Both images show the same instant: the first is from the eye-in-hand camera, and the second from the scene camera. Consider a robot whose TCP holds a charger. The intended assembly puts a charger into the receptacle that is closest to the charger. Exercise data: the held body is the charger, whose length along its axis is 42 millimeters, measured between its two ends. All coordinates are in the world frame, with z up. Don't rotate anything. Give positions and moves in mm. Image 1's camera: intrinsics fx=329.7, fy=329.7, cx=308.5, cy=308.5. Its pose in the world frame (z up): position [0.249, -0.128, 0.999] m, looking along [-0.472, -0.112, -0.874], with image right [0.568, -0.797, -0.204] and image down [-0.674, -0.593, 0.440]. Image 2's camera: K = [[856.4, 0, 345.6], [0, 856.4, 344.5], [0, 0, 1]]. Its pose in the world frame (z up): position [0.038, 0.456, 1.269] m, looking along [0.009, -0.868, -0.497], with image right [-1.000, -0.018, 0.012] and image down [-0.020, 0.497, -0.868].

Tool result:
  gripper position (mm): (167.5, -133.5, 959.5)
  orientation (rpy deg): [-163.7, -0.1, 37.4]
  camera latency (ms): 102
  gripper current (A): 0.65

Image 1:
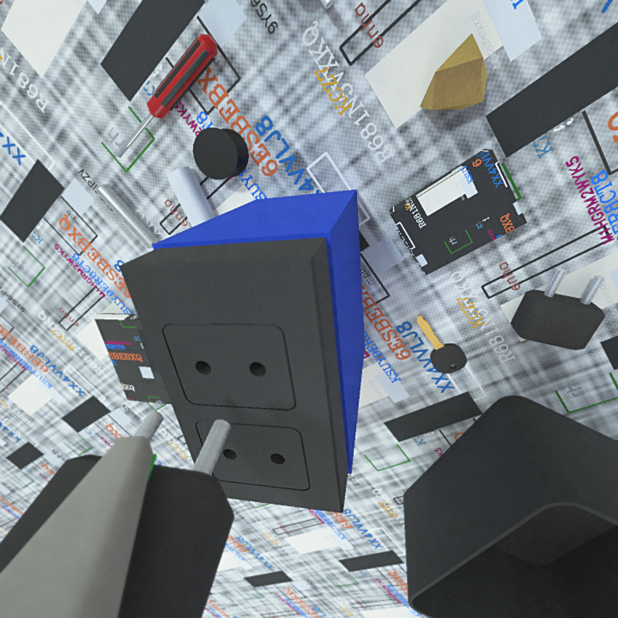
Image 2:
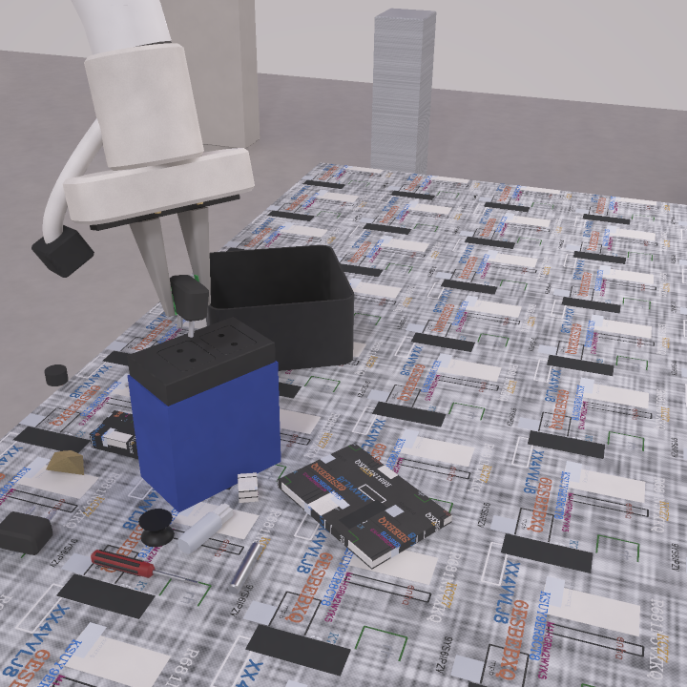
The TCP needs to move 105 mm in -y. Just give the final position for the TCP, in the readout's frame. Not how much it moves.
(167.5, -238.5, 959.5)
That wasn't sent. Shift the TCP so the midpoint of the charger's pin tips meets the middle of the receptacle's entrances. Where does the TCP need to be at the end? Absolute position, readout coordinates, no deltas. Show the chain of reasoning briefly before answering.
Now at (167.5, -133.5, 959.5)
Move by (1.1, -1.1, -22.1)
x: 167.5 + 1.1 = 168.6
y: -133.5 - 1.1 = -134.6
z: 959.5 - 22.1 = 937.4
=> (168.6, -134.6, 937.4)
